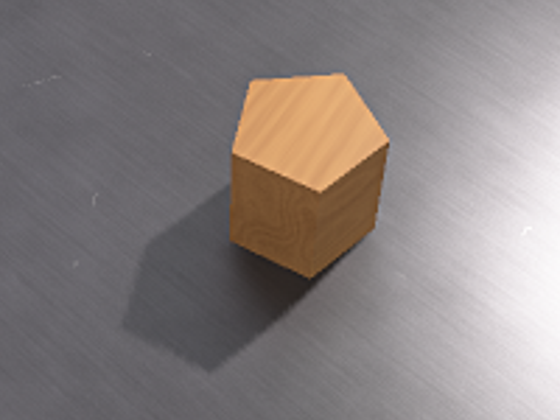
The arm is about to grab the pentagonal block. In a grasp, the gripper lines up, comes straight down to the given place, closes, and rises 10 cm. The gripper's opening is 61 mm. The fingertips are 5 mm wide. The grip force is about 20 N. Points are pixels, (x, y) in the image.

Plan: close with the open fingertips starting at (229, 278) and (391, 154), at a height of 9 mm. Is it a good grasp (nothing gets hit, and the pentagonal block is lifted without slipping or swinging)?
Yes
